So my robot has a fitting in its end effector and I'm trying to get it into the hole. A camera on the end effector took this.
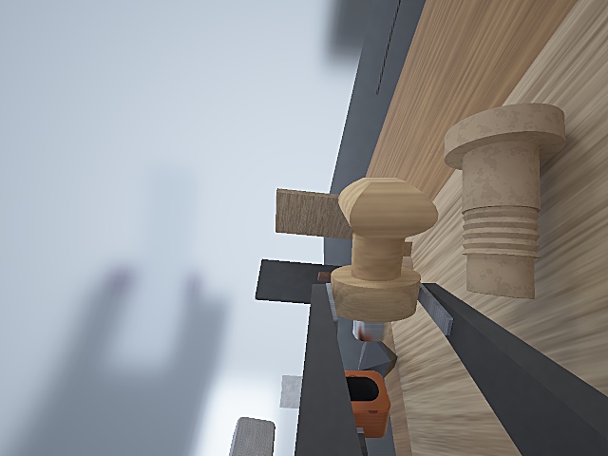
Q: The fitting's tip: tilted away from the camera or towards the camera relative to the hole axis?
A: Towards
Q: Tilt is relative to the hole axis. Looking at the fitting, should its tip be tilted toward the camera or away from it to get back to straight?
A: away
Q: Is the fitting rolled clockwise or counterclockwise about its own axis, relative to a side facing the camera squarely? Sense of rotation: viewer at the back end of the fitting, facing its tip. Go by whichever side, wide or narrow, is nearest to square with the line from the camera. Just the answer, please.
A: Counterclockwise
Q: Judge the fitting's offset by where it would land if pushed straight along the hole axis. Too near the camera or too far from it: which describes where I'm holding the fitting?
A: Too far from it.
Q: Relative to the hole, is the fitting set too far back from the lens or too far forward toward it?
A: Too far back from the lens, 16.8 mm.
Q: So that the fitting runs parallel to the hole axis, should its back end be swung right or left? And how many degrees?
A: 1.0° right
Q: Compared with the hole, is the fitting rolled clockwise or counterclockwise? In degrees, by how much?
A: 0.0°
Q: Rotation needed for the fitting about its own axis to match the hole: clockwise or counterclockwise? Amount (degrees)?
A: 0.0°
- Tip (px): [370, 334]
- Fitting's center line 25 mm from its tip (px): [373, 292]
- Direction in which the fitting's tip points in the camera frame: [0.01, 0.95, 0.32]
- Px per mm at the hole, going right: 2.1
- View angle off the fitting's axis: 50.0°
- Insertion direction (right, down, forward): [0.01, 0.93, 0.37]
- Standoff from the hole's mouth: 19.7 mm
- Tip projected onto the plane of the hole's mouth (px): [367, 361]
